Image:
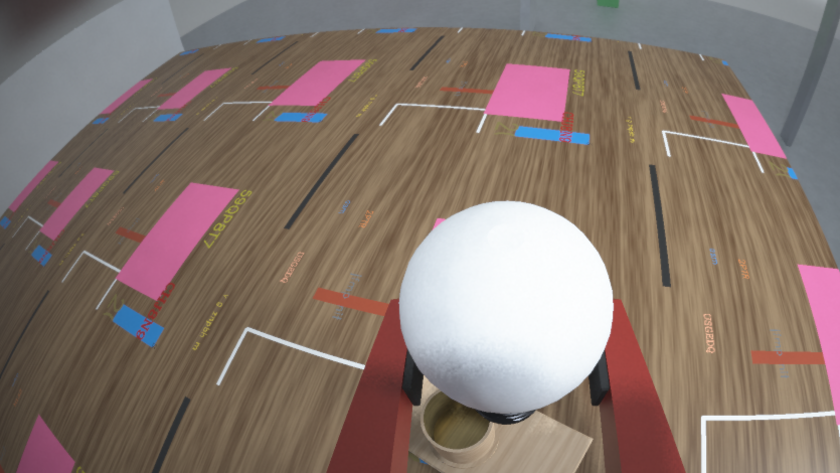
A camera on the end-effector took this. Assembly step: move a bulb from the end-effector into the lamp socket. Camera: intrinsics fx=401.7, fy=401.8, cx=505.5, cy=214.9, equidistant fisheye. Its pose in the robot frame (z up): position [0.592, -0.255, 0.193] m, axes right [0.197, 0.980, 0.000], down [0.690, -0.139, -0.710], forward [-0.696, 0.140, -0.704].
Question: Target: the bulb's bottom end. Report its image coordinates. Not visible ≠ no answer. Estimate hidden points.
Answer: (506,391)

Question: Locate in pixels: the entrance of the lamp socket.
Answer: (456,417)

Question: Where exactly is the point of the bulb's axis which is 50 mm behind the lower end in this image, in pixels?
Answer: (506,319)

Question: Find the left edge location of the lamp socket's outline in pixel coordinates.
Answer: (423,422)

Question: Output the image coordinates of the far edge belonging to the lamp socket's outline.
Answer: (451,387)

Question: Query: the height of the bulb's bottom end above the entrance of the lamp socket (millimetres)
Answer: 25.2 mm

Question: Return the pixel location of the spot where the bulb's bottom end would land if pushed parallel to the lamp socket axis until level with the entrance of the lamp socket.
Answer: (506,412)

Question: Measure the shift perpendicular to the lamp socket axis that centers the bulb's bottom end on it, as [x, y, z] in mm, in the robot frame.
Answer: [-1.2, -19.9, 0.0]

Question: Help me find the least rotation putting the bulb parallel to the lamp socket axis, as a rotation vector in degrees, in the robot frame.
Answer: [0, 0, 0]

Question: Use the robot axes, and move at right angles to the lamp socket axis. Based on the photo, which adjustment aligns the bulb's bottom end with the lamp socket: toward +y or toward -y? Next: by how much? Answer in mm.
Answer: -y, 19.9 mm

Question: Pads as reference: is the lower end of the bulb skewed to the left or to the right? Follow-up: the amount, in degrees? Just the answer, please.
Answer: 0°

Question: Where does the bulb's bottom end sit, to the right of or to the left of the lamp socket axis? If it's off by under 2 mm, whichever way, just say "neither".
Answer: Right

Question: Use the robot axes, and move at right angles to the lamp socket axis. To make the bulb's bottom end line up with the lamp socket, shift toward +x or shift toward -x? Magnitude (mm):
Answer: -x, 1.2 mm
